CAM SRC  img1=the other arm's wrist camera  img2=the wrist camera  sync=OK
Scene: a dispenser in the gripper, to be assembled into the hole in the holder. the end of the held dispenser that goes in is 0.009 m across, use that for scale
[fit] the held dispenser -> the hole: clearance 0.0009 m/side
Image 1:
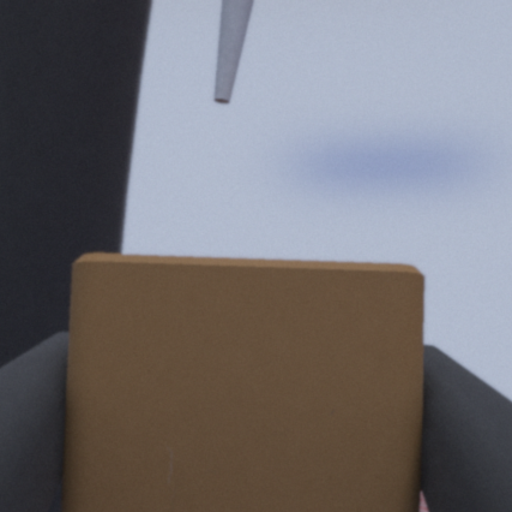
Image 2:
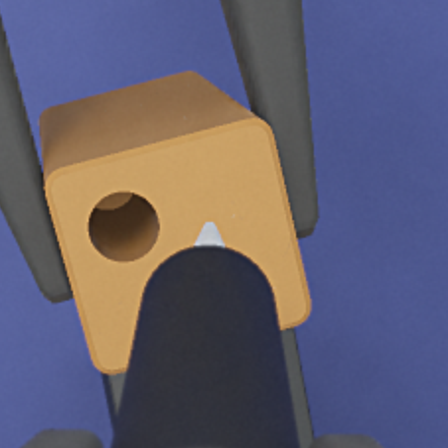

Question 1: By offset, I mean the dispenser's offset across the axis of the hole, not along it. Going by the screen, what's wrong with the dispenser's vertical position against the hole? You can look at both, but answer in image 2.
It's high
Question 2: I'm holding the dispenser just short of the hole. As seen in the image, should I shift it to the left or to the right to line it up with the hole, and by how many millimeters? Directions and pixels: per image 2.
To the left, 11 mm
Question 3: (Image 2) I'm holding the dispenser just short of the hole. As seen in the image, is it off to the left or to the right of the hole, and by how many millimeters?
To the right, 11 mm
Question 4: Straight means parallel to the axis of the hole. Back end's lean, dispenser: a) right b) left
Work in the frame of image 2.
b
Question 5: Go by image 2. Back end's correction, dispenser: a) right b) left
a
